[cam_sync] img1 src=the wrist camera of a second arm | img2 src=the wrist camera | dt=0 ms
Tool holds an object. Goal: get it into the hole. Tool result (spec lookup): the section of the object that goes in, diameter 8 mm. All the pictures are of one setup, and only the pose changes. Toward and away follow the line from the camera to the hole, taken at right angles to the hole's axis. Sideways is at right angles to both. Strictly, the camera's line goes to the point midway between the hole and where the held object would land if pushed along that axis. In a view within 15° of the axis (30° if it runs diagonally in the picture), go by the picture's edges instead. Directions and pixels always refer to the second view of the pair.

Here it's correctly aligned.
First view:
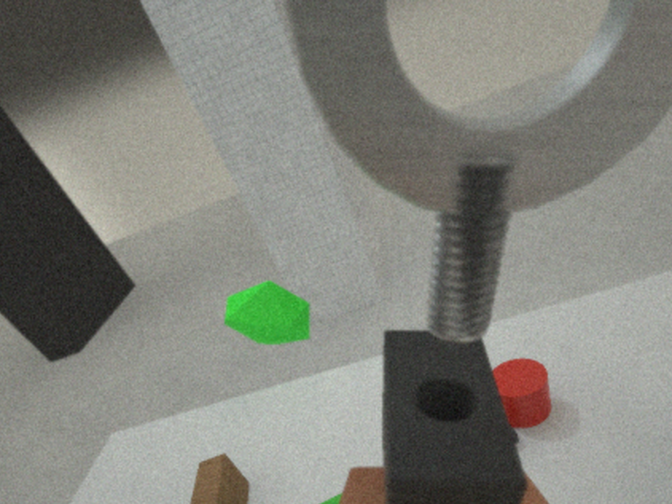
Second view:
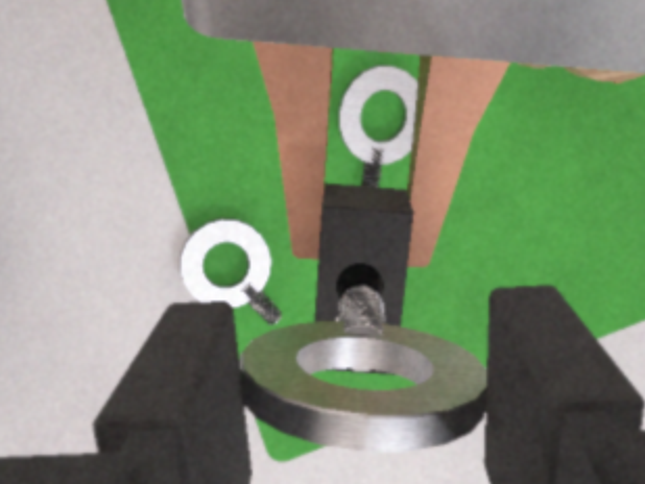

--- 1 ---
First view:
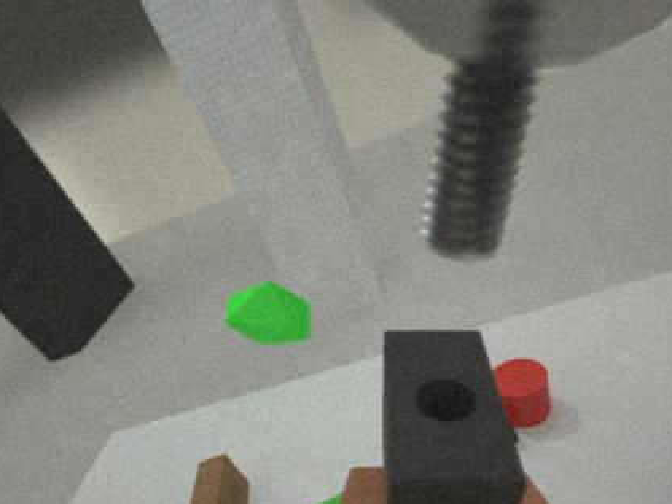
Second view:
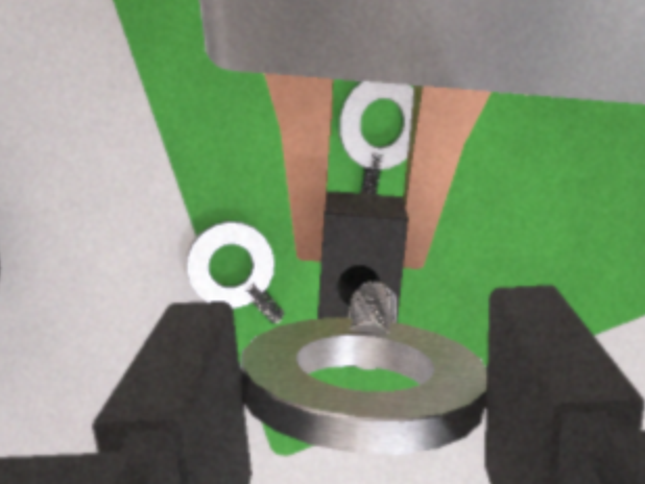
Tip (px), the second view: (374, 303)
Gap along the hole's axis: 25.1 mm

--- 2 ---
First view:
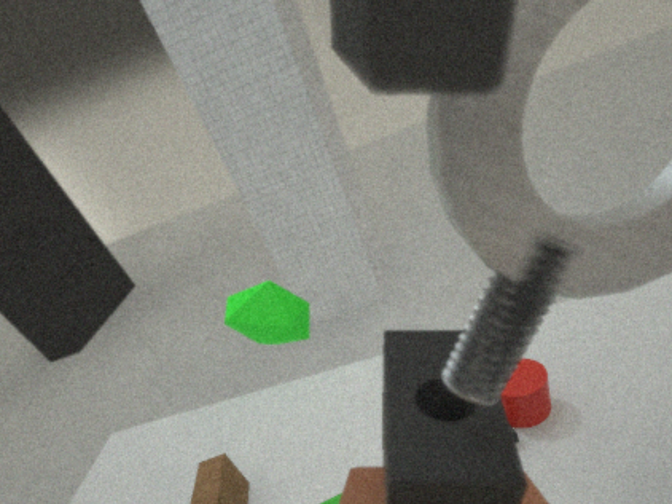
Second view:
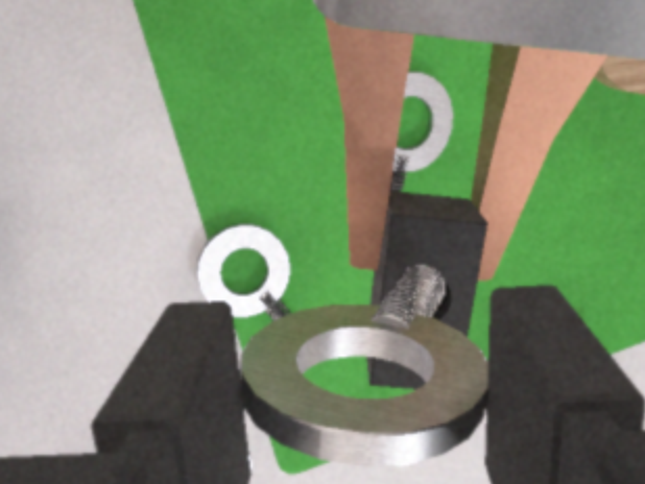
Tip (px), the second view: (423, 285)
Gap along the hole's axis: 6.0 mm

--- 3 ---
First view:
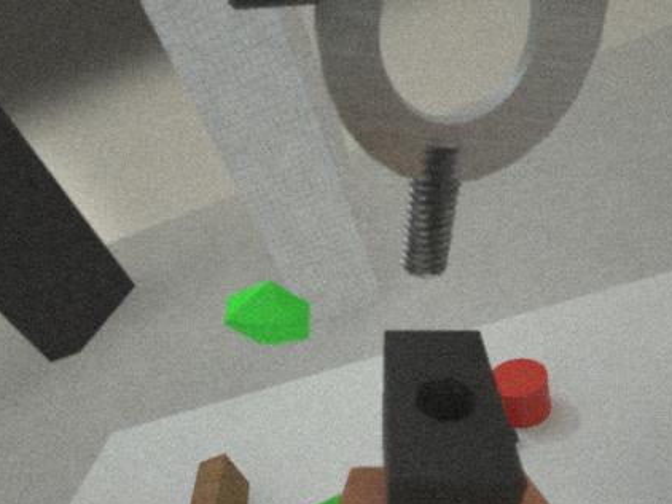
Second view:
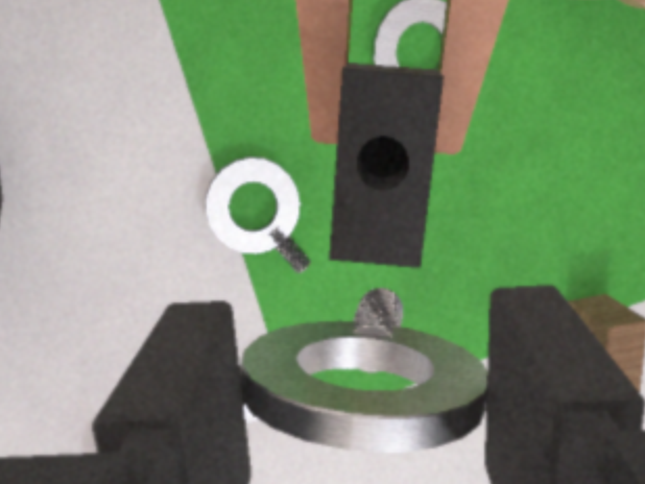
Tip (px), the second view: (380, 308)
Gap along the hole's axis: 8.6 mm
